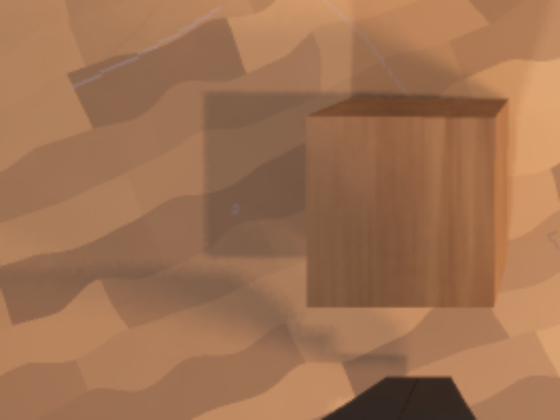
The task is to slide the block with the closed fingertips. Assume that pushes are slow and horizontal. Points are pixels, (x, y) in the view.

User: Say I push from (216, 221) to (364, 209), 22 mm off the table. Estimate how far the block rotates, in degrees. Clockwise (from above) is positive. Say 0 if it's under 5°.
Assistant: 0
